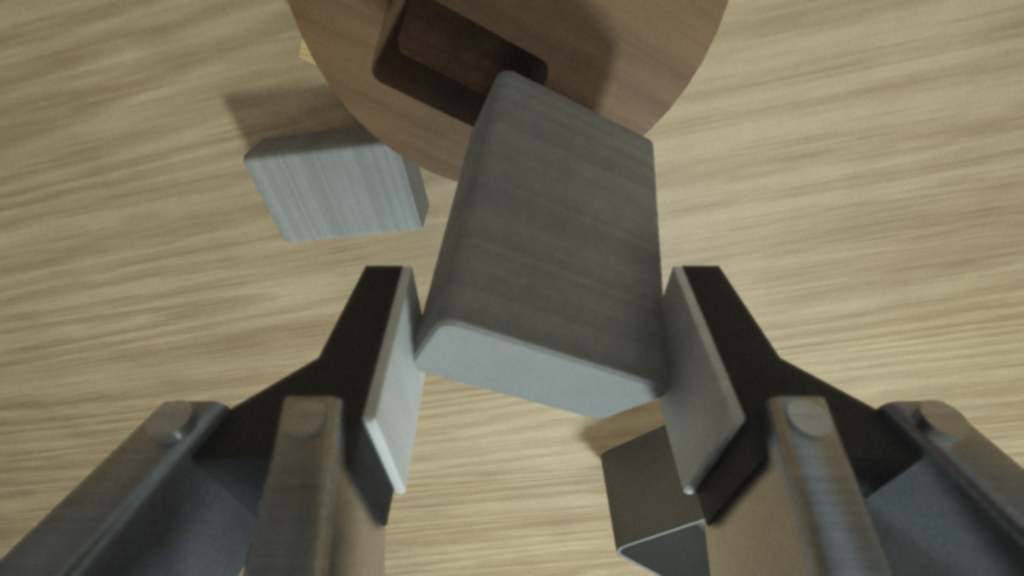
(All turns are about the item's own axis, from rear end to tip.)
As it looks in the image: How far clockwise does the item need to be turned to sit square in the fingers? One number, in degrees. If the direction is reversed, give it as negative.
-24
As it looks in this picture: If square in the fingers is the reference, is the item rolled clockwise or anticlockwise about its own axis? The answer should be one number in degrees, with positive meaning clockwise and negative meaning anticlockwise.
+24
